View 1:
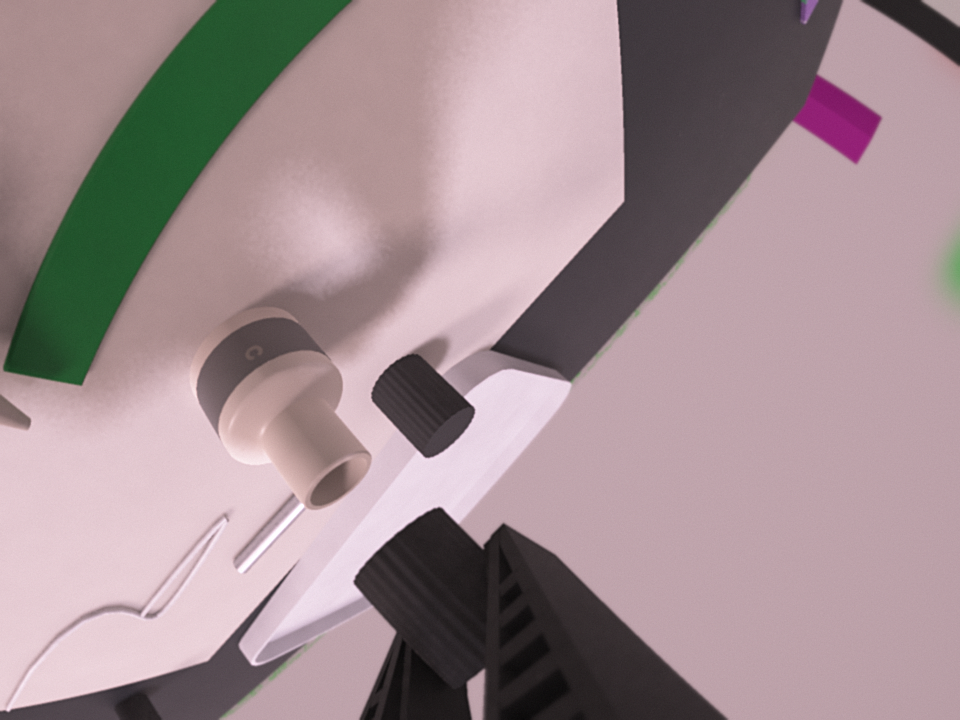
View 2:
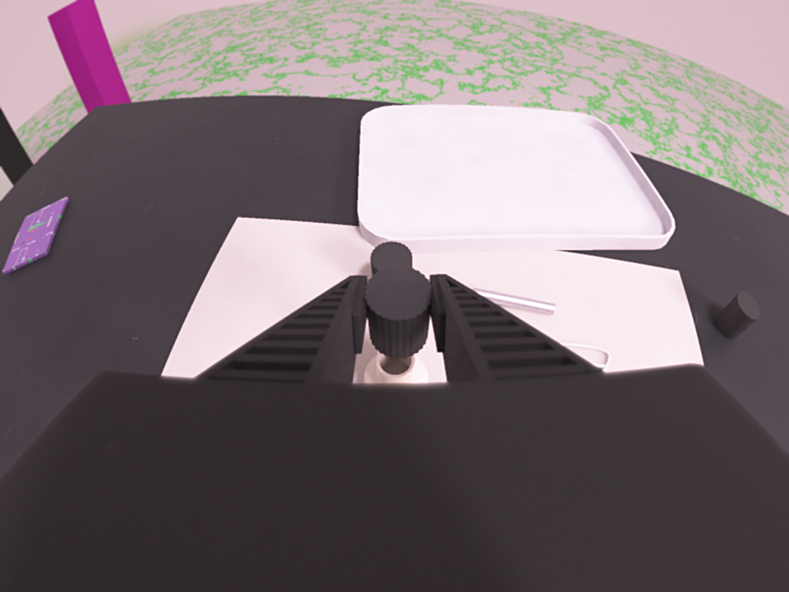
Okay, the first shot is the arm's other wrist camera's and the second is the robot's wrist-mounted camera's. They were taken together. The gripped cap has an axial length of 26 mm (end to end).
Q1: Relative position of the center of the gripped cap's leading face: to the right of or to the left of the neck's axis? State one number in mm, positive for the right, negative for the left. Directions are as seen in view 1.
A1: 0.7
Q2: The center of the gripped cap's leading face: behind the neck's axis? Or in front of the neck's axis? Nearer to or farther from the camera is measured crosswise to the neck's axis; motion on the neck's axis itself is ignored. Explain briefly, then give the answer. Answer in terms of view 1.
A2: View 1: leading end at (398, 546), neck at (339, 482)
View 2: leading end at (398, 332), neck at (395, 359)
Let g be the gap along the axis, d the offset away from view 1's camera, and s the offset to the right in view 1
s ≈ 0.7 mm
In view 1 it looks 16.3 mm out along the axis: 0.93 g + 0.37 d = 16.3
In view 2 it looks 10.2 mm out along the axis: 0.43 g + 0.75 d + 0.5 s = 10.2
Solving: g = 15.9 mm, d = 4.0 mm
So: Behind
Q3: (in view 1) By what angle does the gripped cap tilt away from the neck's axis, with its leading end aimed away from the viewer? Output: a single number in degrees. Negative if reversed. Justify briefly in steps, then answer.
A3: If it were straight, the gripped cap would be seen about 78° from end-on
It's seen about 79° from end-on
Its back end leans 79 - 78 = 1° away from the viewer, so its leading end points toward the viewer
So: -1
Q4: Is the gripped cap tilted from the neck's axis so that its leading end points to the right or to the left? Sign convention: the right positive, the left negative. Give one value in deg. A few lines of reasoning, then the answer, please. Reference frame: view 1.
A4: Leading end at (398, 546)
20 mm back along its center line: (473, 624)
If it were straight, that would be at (473, 625)
The difference has a component of 0.7 px to the right
At about 5.45 px/mm, that's 0.7 / 5.45 = 0.1 mm
Its back end leans asin(0.1 / 20) = 0° that way
So: 0
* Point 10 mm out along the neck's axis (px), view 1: (371, 521)
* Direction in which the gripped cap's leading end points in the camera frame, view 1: [-0.70, -0.63, 0.34]
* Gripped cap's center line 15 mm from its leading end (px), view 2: (398, 310)
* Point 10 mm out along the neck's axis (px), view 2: (394, 348)
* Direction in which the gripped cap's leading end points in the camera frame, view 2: [0.01, 0.59, 0.81]
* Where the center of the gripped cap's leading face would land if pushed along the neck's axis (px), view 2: (399, 351)
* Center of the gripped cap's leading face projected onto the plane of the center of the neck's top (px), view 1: (346, 486)
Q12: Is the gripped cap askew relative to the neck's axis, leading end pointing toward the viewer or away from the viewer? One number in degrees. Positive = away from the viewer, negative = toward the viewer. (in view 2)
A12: -1
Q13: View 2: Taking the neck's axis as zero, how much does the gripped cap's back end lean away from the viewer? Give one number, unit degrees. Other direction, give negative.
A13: 1
